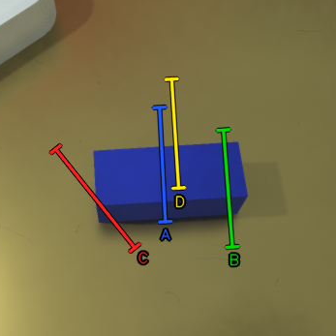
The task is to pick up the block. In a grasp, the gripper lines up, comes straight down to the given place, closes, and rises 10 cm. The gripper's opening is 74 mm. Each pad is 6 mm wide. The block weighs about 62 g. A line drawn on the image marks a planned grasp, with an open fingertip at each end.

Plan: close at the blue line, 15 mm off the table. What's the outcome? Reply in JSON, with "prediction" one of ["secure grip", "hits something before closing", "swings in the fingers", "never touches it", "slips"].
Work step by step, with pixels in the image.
Open fingertips: (159, 107) and (165, 221)
Way in: clear.
The fingers overlap it by 11 mm from their tips.
Width at the pads: 32 mm
Once gripped, the pads press on it head-on.
Weight: about 62 g
Center of mass: (167, 183), 2 mm horizontally from the middle of where it's gripped
The pads can hold that.
Answer: {"prediction": "secure grip"}
